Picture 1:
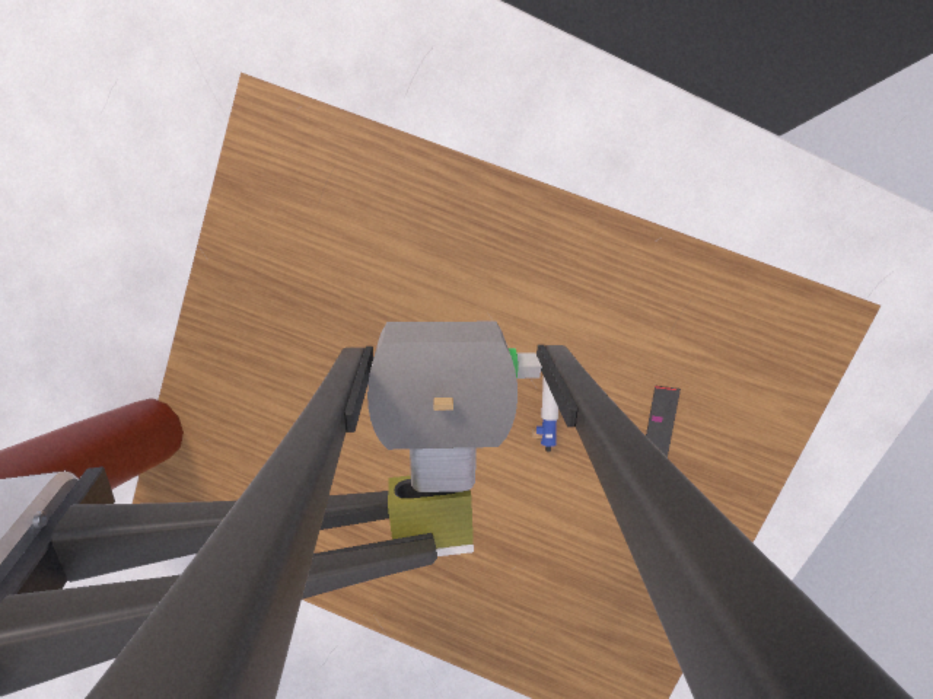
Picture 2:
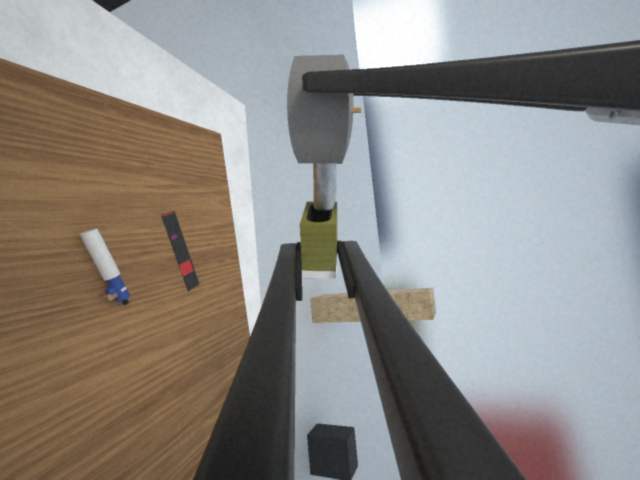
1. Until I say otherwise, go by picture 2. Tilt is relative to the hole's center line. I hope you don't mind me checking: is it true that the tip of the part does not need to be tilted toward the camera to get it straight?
Yes
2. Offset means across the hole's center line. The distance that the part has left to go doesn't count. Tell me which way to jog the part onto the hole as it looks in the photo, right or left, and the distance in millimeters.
Left, 2.3 millimeters
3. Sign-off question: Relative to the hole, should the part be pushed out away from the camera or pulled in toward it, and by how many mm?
In toward the camera, 4.5 mm
